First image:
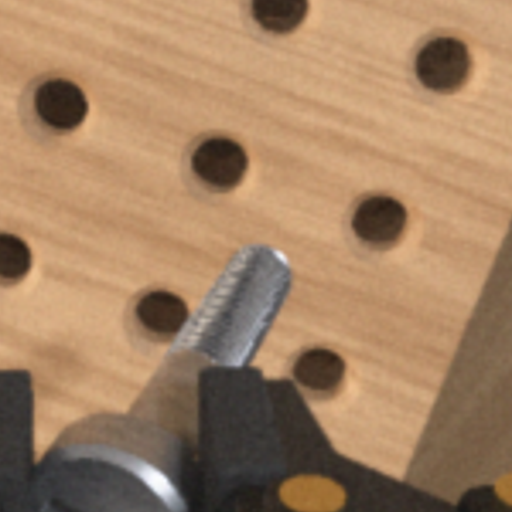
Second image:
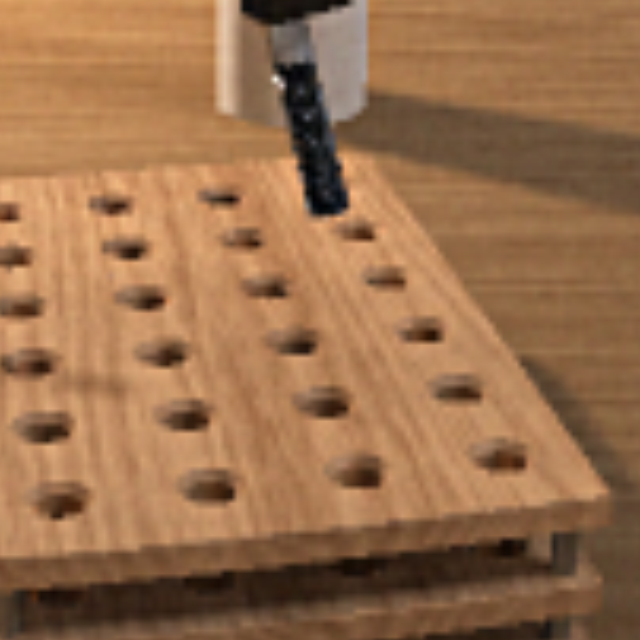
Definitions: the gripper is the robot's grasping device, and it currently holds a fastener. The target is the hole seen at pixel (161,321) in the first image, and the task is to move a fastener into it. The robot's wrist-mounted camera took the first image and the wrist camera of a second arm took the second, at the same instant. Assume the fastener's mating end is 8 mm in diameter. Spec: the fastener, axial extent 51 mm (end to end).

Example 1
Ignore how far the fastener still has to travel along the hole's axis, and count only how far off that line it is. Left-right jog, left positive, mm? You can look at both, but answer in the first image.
13 mm

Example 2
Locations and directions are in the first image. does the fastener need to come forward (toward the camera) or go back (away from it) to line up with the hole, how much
back, 21 mm

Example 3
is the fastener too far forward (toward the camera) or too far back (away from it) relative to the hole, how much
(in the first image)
too far forward, 21 mm

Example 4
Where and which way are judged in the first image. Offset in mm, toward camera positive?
21 mm

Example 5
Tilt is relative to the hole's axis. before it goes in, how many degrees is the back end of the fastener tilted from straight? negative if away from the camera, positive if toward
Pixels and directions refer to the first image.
-6°

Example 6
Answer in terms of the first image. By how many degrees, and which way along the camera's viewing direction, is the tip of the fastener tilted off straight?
6° toward the camera

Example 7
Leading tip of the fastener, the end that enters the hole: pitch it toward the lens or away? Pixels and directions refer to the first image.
Away

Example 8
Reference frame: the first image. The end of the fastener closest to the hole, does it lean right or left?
It leans right.

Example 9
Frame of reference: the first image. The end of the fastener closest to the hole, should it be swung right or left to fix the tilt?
It should be swung left.
